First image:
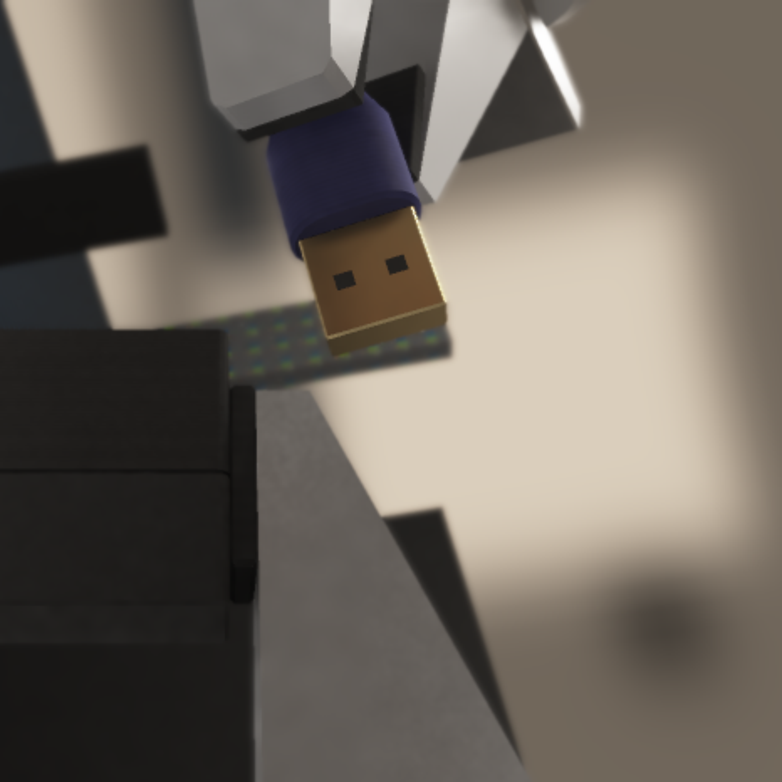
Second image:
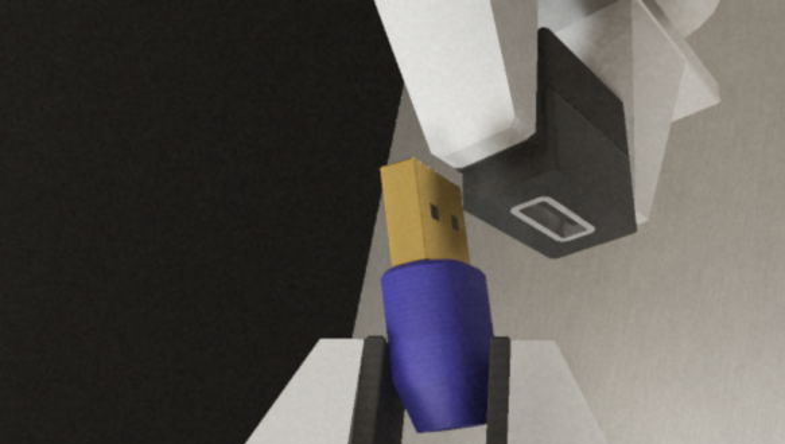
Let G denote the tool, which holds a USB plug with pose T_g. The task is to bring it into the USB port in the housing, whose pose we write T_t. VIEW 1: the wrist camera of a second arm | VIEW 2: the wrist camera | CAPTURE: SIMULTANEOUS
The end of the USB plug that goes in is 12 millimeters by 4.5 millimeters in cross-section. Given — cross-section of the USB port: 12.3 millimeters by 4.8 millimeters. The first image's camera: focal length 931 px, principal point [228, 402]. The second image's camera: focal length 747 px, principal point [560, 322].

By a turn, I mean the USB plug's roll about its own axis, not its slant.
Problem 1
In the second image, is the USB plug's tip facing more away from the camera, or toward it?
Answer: Away
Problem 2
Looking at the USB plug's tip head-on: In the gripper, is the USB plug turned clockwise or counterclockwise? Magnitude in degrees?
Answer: Clockwise, 19 degrees
